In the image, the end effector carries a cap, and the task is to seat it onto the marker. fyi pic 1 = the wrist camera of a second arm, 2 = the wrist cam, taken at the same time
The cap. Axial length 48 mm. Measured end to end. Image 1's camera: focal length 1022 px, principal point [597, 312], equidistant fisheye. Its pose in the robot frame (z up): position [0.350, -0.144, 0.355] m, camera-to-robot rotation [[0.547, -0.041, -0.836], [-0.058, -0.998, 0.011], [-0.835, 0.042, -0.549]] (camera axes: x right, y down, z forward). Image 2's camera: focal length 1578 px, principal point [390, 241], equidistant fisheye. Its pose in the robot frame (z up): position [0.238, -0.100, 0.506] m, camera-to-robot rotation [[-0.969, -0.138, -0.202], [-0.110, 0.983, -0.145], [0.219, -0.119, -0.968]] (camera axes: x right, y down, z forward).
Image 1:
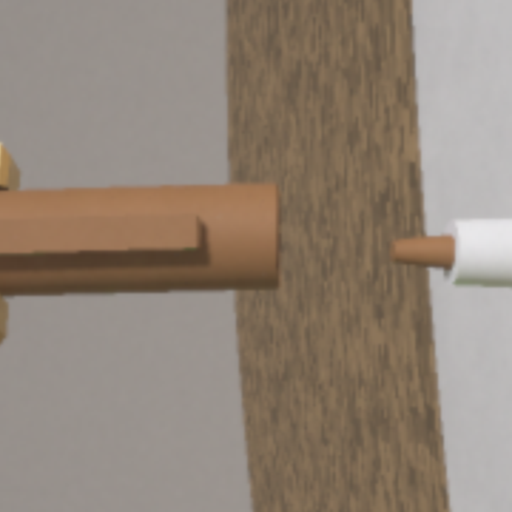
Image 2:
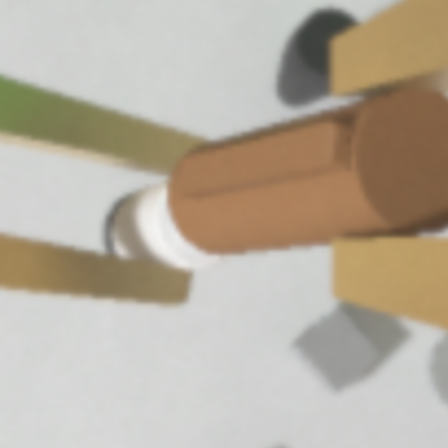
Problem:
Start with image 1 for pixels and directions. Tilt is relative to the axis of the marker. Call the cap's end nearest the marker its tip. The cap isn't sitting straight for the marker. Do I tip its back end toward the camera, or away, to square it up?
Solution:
Toward
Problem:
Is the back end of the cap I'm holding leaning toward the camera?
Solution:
No.
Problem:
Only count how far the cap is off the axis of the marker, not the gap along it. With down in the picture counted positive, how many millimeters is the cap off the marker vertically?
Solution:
-1.8 mm
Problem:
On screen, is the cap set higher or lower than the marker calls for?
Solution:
higher
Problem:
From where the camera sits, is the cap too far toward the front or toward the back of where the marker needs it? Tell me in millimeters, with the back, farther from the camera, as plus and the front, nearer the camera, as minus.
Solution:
-7.7 mm
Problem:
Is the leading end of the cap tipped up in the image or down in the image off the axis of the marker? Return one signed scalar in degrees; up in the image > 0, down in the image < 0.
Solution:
2
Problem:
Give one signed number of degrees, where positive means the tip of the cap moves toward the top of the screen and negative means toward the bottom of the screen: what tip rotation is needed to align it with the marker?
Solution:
-2
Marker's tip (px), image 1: [392, 251]
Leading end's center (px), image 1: [279, 236]
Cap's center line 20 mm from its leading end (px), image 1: [129, 239]
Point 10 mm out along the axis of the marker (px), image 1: [323, 250]
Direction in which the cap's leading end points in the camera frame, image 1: [0.96, -0.03, 0.29]
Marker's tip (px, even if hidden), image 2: [243, 210]
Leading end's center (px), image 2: [219, 198]
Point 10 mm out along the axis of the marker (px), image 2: [265, 205]
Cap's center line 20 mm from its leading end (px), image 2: [290, 185]
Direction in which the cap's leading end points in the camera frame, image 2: [-0.48, 0.05, 0.87]
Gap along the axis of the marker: 17.1 mm
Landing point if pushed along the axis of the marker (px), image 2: [185, 208]
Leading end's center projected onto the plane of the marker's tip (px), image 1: [405, 238]
